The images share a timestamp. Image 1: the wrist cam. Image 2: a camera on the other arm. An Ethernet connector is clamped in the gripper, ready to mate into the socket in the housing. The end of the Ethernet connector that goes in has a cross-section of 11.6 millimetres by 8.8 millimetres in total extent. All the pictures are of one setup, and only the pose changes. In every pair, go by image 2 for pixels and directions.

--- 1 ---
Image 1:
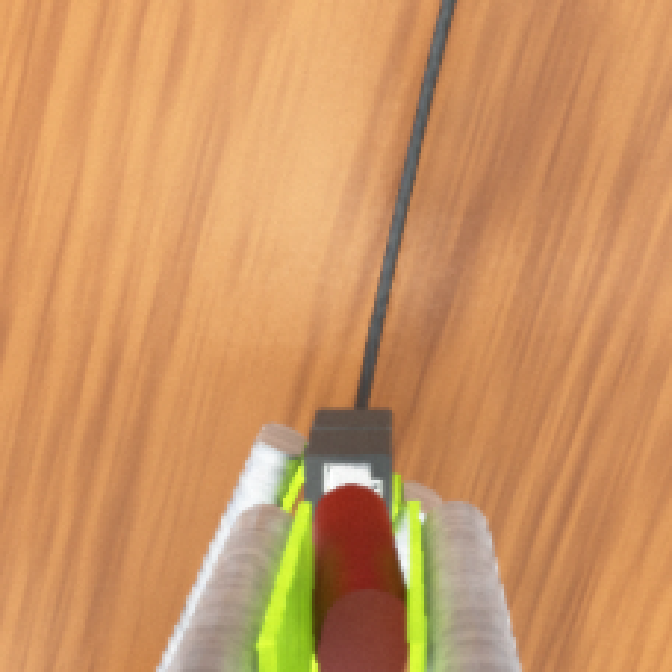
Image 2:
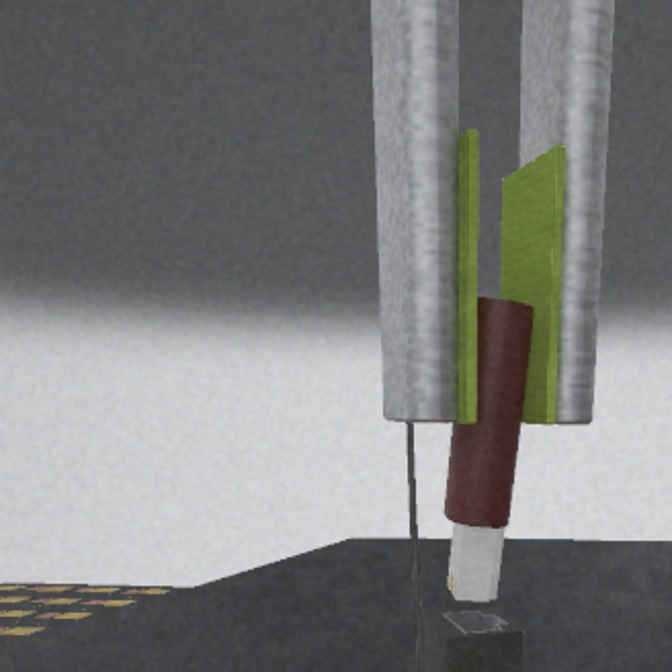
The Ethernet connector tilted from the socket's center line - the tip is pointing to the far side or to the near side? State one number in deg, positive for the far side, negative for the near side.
-3
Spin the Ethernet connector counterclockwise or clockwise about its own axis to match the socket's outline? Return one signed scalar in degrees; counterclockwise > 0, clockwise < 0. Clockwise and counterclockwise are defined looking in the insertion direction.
12
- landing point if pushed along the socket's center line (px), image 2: (466, 618)

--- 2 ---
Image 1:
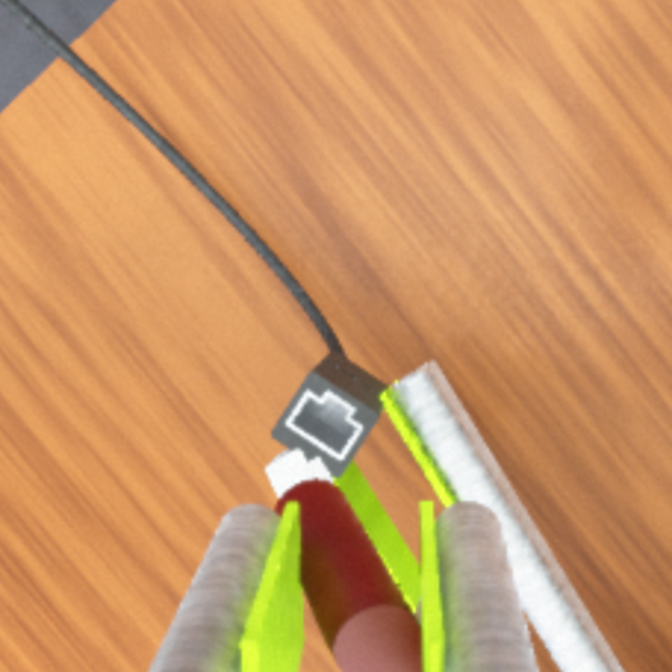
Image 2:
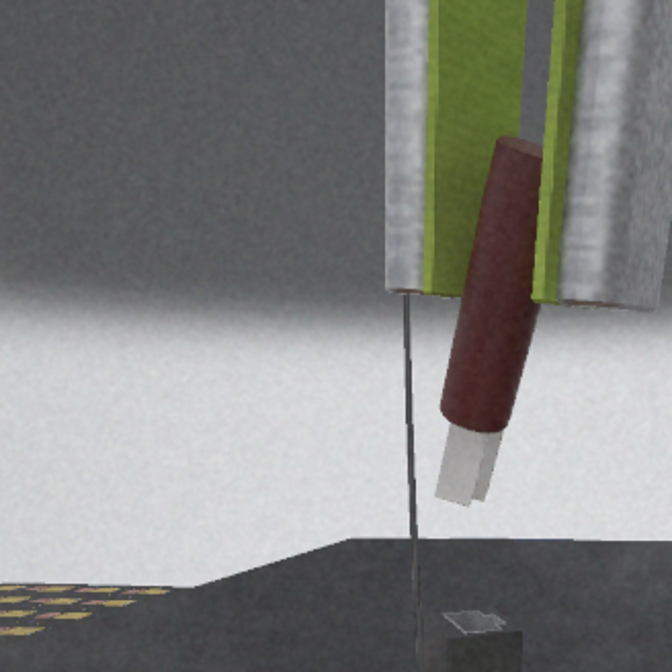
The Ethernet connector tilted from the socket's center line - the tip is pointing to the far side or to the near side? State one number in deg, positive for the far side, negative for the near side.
21
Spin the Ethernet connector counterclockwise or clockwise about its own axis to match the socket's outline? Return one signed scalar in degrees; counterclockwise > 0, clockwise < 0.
29
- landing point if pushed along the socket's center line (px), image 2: (455, 626)

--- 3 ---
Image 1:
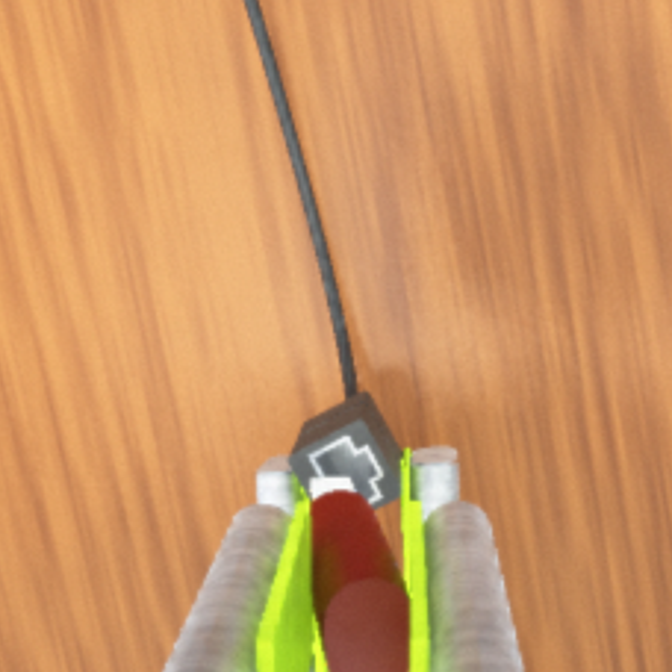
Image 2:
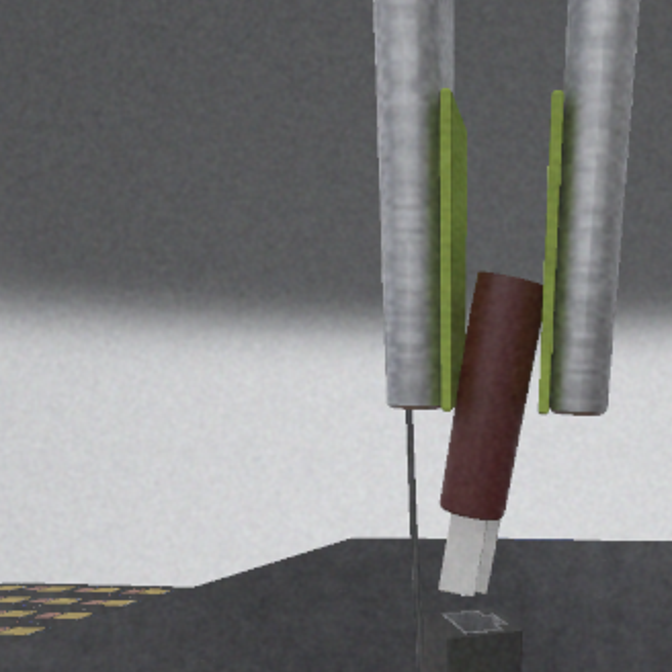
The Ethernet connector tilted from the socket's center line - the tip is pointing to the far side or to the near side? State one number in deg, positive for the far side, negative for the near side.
2
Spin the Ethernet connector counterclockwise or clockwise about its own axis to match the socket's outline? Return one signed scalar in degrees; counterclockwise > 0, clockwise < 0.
27
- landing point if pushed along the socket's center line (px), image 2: (458, 626)

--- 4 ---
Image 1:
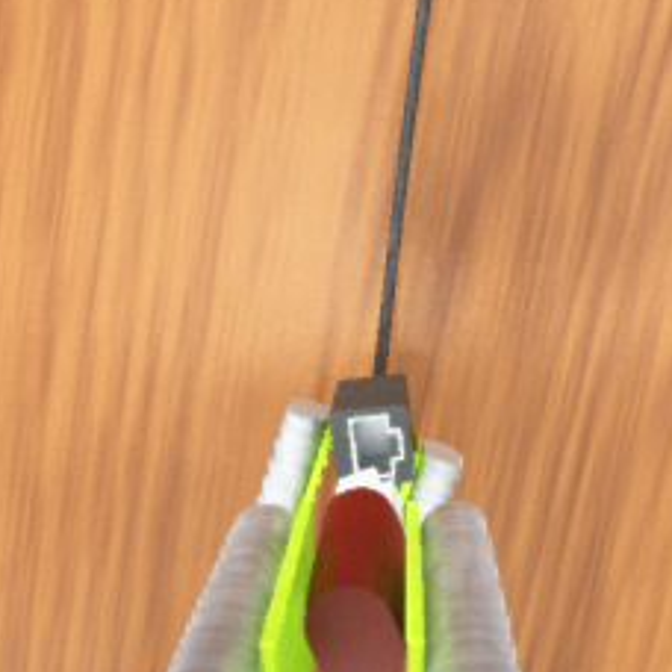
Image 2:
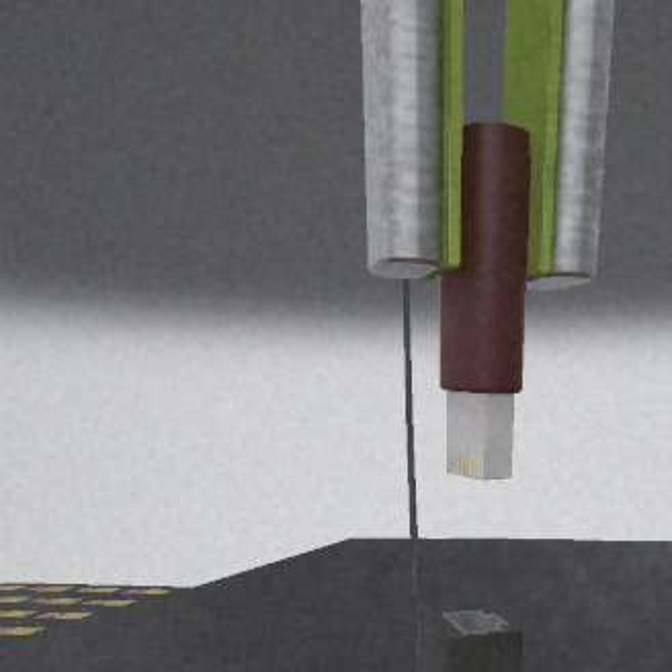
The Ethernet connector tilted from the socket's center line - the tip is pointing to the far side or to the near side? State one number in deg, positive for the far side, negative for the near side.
0
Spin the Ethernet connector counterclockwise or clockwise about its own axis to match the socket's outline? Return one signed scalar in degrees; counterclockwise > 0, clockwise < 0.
-14
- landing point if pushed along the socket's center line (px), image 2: (475, 624)

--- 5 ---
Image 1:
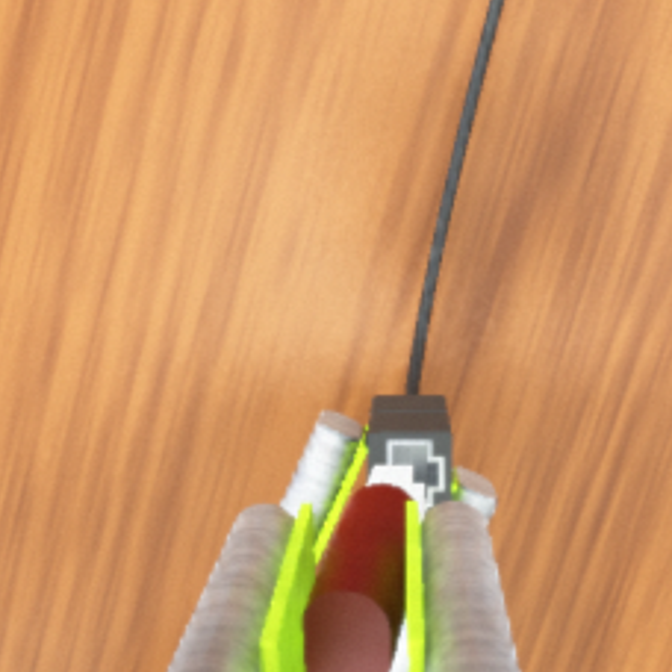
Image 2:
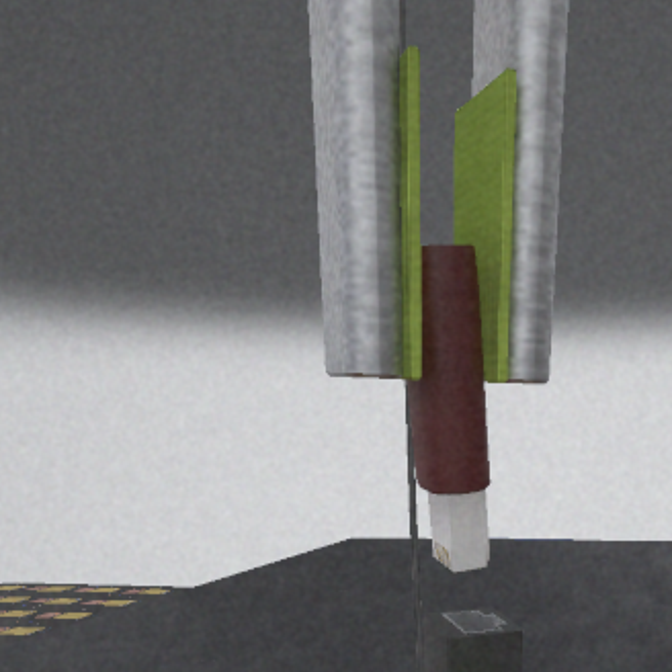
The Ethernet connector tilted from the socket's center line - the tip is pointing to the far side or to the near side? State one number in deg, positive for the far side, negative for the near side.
4
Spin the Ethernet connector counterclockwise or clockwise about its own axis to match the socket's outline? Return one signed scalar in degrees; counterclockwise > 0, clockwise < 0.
0
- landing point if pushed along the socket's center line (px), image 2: (458, 623)
